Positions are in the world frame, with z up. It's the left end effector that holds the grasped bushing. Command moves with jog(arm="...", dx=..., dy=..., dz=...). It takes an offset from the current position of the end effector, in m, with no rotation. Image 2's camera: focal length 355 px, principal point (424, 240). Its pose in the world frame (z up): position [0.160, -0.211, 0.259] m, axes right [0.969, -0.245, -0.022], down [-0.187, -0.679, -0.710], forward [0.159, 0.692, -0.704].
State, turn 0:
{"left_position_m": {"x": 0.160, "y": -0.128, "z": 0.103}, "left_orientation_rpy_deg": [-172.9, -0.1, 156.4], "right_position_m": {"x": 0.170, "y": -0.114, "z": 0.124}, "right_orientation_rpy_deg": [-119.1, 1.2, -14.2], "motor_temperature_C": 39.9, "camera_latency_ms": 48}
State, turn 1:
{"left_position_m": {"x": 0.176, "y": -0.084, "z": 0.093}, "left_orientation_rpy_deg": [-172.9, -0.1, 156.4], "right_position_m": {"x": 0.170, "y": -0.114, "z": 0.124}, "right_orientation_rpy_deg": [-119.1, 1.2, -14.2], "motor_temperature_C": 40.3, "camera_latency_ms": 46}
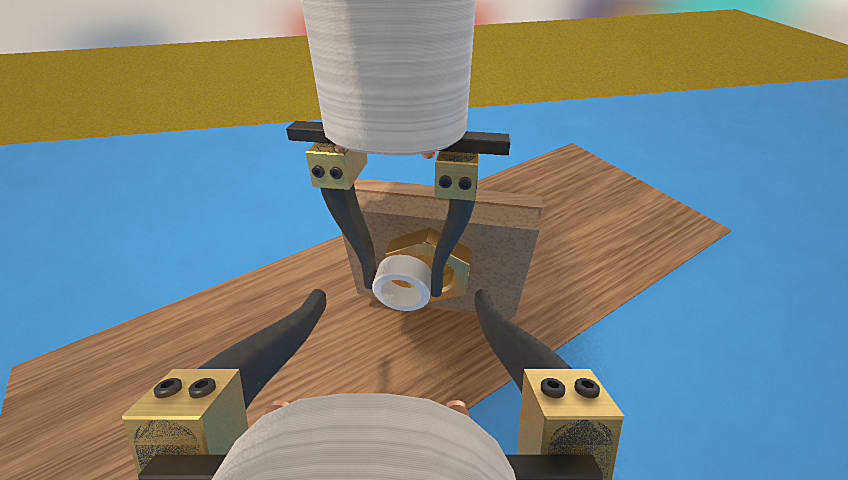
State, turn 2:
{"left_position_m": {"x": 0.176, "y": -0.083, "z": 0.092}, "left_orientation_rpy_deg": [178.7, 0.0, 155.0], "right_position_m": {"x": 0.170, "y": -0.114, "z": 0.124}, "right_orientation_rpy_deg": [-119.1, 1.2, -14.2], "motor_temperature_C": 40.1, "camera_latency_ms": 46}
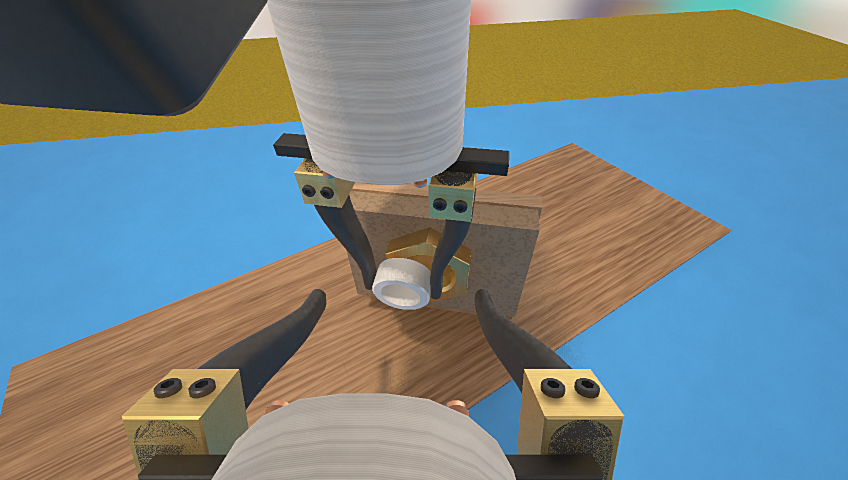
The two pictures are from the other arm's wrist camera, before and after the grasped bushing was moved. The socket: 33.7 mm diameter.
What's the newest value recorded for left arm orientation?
[178.7, 0.0, 155.0]
